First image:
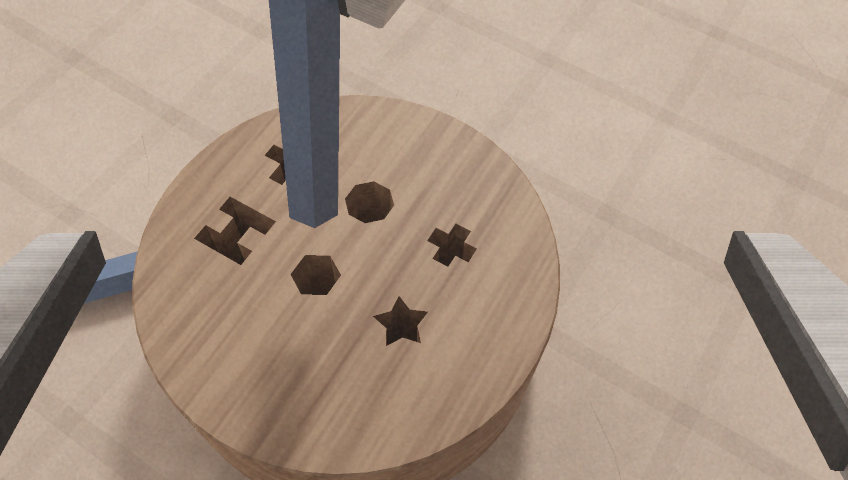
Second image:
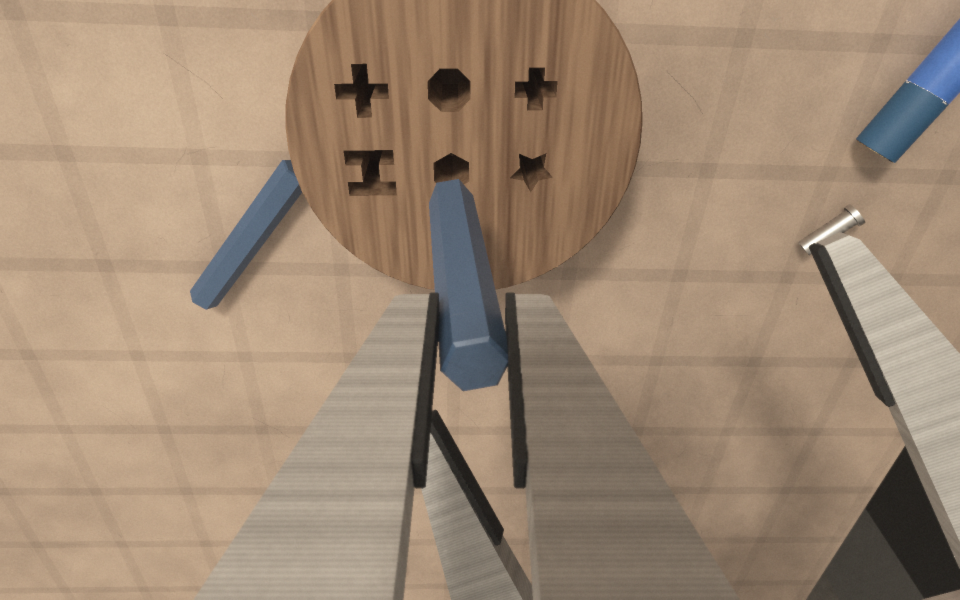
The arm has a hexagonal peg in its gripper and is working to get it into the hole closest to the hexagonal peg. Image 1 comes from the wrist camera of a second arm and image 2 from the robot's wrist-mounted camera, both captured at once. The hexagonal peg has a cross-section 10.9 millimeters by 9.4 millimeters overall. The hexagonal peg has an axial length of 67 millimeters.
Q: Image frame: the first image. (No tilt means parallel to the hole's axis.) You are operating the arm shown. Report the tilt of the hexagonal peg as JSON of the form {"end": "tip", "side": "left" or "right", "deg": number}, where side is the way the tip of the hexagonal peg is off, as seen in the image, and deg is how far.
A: {"end": "tip", "side": "left", "deg": 5.0}
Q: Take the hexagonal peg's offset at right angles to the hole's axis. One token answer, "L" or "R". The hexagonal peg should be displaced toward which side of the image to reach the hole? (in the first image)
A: L
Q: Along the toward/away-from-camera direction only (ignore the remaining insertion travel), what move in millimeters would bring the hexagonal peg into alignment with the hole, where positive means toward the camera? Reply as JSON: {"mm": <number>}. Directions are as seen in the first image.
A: {"mm": 2.5}
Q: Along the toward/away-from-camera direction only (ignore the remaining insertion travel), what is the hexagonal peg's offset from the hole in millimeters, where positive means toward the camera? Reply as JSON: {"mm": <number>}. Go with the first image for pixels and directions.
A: {"mm": -2.5}
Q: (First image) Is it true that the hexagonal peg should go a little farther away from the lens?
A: No
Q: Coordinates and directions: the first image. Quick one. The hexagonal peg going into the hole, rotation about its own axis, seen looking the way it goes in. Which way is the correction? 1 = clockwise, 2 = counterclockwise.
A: 2
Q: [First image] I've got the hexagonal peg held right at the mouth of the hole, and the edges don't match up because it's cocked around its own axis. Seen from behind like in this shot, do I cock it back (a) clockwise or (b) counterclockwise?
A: b
